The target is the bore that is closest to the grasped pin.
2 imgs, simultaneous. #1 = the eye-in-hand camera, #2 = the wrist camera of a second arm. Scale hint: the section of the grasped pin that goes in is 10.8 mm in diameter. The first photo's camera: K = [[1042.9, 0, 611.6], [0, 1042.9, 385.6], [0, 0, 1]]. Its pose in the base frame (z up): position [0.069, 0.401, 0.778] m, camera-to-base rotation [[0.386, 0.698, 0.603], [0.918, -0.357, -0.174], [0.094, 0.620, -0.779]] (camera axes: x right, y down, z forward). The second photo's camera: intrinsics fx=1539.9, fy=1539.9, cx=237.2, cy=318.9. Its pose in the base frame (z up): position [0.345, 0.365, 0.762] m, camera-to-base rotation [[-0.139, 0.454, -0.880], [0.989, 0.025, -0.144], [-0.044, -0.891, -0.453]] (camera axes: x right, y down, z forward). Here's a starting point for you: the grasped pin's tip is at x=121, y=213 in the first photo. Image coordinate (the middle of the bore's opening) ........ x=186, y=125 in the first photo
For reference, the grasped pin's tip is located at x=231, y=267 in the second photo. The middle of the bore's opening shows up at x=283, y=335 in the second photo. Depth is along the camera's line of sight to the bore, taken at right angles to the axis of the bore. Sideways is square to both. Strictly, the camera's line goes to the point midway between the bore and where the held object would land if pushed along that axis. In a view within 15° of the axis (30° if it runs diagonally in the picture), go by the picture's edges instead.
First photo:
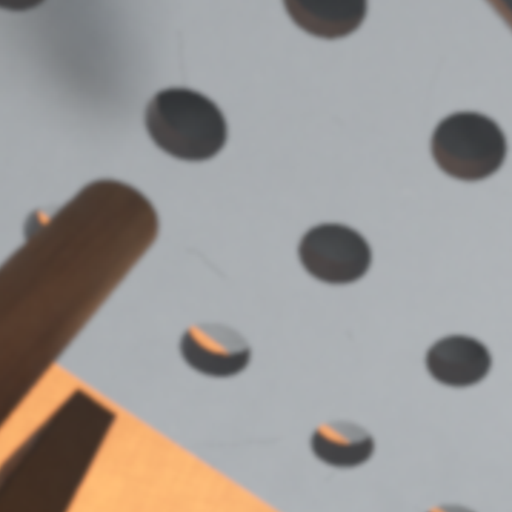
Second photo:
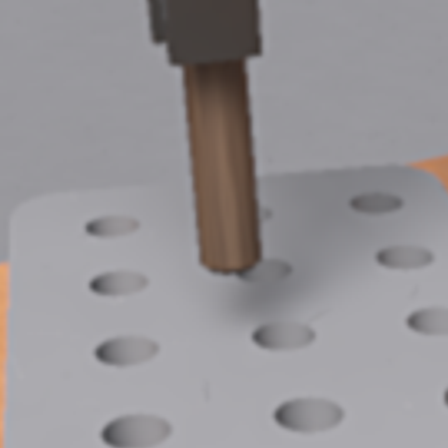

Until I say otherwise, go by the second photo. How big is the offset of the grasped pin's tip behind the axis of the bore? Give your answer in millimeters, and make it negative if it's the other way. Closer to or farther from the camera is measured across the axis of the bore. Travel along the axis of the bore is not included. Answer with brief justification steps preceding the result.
The second photo: tip at x=231, y=267, bore at x=283, y=335
The first photo: tip at x=121, y=213, bore at x=186, y=125
Let g be the gap along the axis, d the offset away from the second photo's camera, and s the offset to the right in the second photo
s ≈ -8.5 mm
In the second photo it looks 12.0 mm out along the axis: 0.89 g + 0.46 d + 0.01 s = 12.0
In the first photo it looks -2.0 mm across the axis (right is positive): -0.93 d + 0.38 s = -2.0
Solving: g = 14.3 mm, d = -1.3 mm
=> -1.3
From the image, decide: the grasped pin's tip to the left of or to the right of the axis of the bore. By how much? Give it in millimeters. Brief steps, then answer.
Tip at x=231, y=267, bore at x=283, y=335
Gap along the axis ≈ 14.3 mm
Pushed straight in, it lands at x=235, y=341
Its miss has a component of 48.5 px to the left
Scale that way ≈ 5.72 px/mm
Offset = 48.5 / 5.72 = 8.5 mm
=> left, 8.5 mm
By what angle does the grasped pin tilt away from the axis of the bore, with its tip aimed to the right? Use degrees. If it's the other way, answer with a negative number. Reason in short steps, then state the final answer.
Tip at x=231, y=267
30 mm back along its center line: x=216, y=93
If it were straight, that would be at x=223, y=98
The difference has a component of 6.9 px to the left
At about 6.15 px/mm, that's 6.9 / 6.15 = 1.1 mm
Its tail end leans asin(1.1 / 30) = 2° that way, so its tip points to the right
=> 2
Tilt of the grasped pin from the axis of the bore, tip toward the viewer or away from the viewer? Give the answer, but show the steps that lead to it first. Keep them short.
If it were straight, the grasped pin would be seen about 65° from end-on
It's seen about 72° from end-on
Its tail end leans 72 - 65 = 7° away from the viewer, so its tip points toward the viewer
=> toward
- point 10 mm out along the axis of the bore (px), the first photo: x=169, y=157
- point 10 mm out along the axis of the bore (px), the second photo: x=282, y=284
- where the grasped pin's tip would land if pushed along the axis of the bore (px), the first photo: x=148, y=163
